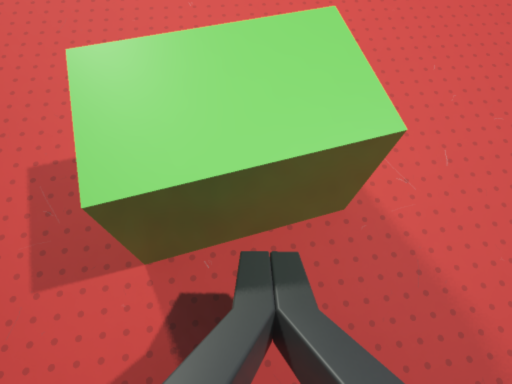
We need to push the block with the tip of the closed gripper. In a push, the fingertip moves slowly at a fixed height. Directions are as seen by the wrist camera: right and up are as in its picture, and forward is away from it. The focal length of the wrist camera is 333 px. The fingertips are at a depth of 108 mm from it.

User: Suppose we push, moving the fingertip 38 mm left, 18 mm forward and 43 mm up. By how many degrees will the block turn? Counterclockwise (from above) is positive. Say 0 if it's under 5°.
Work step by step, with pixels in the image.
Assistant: The push goes from (268, 268) to (166, 144).
In the image, it goes mostly up.
The center of mass is at (232, 145).
The push's line passes left of the center of mass.
Pushing up, left of the center of mass, turns it clockwise.
Answer: -37
